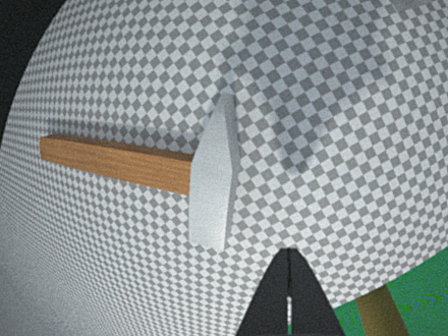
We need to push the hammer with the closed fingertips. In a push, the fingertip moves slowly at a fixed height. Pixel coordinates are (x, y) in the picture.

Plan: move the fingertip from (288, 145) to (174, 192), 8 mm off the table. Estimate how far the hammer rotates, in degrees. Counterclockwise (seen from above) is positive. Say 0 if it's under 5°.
0
